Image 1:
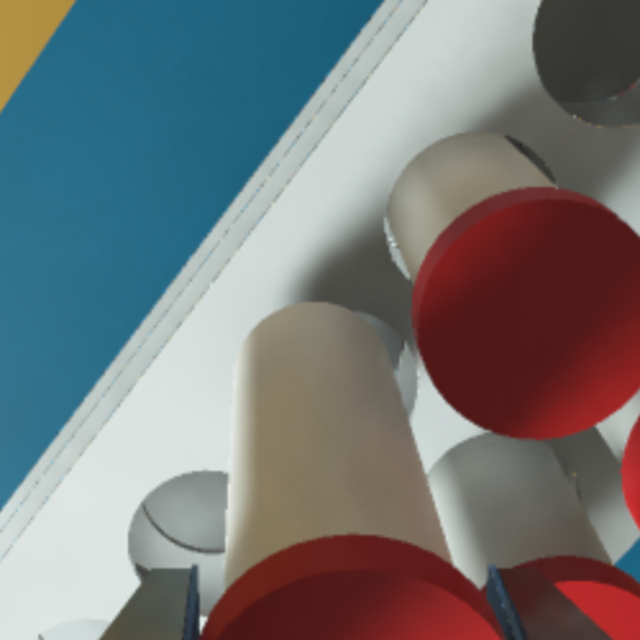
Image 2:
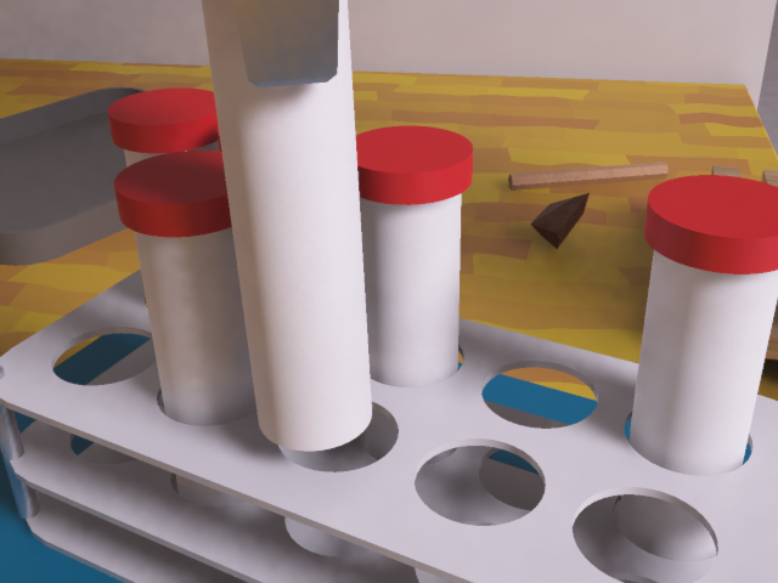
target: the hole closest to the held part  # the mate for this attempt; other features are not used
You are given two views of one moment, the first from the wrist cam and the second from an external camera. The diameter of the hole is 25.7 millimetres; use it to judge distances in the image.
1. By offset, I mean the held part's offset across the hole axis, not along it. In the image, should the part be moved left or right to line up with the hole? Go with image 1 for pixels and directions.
Right
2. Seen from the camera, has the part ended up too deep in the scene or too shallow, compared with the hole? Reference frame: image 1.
Too shallow
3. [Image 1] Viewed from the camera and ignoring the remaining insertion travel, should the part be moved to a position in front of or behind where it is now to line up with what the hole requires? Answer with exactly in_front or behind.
behind
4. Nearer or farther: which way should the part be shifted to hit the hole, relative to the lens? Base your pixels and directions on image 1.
Farther
